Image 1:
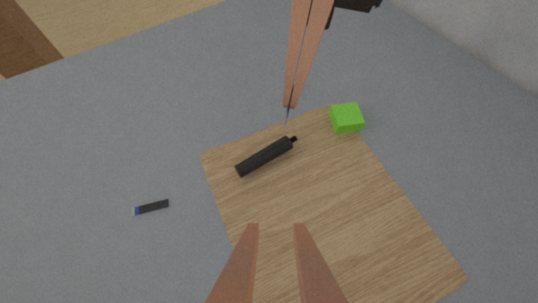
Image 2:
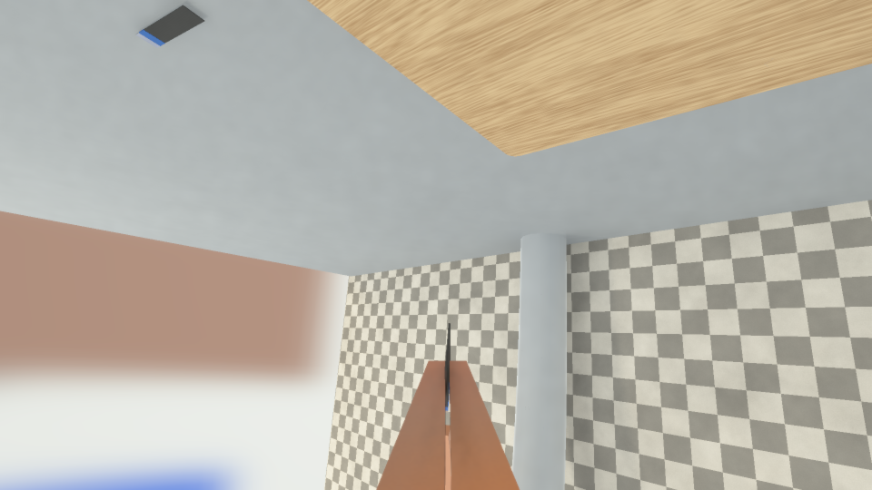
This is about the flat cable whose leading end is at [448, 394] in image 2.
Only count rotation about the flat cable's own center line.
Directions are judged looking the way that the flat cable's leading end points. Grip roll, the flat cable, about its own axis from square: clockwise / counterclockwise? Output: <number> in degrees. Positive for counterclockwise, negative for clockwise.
-5
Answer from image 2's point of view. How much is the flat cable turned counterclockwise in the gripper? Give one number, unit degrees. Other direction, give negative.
-5
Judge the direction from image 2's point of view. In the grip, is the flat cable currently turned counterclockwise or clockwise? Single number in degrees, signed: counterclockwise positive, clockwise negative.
-5
